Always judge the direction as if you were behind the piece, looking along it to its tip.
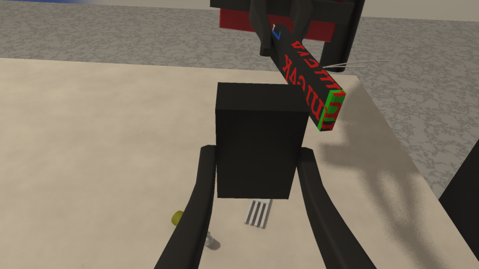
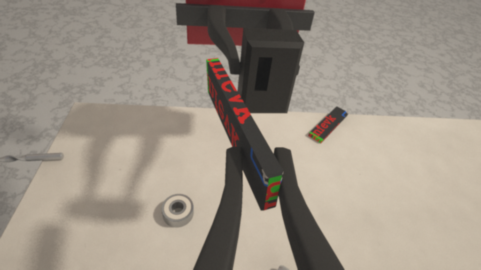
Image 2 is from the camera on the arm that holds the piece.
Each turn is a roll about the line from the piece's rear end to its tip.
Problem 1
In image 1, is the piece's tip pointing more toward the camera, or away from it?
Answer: Toward
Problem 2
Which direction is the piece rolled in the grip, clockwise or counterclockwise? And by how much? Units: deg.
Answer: Clockwise, 0.2 degrees
